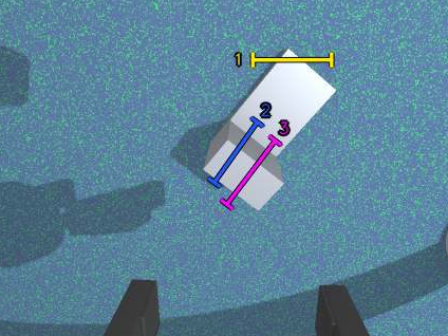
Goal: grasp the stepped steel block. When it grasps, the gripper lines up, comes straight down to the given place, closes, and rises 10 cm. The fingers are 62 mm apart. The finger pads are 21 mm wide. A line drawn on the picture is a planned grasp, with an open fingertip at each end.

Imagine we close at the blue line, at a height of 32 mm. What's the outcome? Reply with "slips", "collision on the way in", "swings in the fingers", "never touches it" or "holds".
holds
